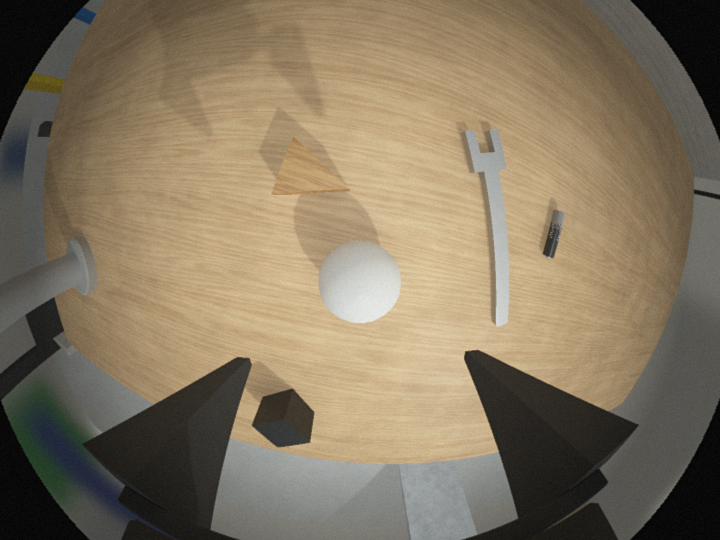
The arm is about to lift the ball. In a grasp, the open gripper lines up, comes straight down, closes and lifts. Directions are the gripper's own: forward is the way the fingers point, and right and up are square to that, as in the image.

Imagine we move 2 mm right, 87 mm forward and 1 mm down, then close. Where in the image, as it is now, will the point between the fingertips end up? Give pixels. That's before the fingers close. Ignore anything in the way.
(358, 285)

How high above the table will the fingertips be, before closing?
36 mm

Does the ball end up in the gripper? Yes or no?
Yes
